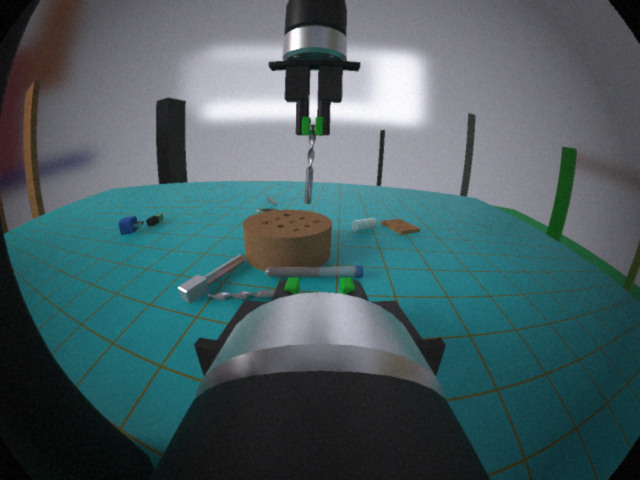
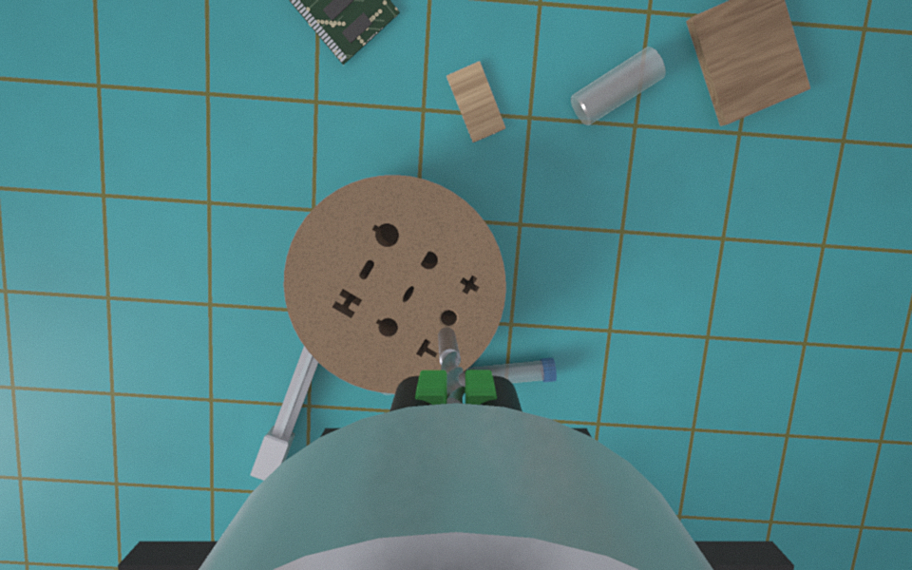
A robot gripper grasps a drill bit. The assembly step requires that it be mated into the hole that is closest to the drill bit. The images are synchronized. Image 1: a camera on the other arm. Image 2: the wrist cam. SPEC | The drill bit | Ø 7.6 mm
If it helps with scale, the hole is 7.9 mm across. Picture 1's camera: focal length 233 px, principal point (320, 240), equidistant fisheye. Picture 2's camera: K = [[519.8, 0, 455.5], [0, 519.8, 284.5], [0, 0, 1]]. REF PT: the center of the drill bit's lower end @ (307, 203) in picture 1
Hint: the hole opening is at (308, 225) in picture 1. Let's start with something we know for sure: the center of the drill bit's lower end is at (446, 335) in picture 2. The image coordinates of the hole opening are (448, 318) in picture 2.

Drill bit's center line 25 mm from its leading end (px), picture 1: (309, 180)
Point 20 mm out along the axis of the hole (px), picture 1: (308, 208)
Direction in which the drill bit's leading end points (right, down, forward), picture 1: [-0.08, 0.93, 0.35]
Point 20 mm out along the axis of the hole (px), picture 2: (448, 328)
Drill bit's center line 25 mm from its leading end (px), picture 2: (448, 350)
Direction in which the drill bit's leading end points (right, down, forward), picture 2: [-0.05, -0.14, 0.99]
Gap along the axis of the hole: 26.2 mm
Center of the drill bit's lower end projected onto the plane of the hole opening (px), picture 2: (447, 320)
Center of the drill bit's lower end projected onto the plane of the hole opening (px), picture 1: (307, 226)
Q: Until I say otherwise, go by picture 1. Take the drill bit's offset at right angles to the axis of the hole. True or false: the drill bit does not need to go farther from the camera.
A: False
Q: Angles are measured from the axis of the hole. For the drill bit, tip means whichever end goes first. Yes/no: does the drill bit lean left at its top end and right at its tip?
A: no
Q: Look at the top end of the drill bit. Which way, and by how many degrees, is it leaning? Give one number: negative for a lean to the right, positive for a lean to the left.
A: -3°
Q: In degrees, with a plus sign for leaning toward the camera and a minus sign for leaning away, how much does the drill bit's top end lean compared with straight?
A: -2°
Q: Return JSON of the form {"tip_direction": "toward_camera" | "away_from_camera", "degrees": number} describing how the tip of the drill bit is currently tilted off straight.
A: {"tip_direction": "toward_camera", "degrees": 2}
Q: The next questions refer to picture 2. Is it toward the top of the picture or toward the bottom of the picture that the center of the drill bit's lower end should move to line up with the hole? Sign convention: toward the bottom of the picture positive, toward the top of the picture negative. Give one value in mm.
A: -1.3
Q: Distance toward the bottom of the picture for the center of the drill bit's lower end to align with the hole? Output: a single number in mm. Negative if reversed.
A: -1.3
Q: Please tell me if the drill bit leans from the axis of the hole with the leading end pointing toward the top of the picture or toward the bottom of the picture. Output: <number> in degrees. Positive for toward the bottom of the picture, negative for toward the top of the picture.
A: +2
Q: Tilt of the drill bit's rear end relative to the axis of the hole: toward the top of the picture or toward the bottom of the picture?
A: Up
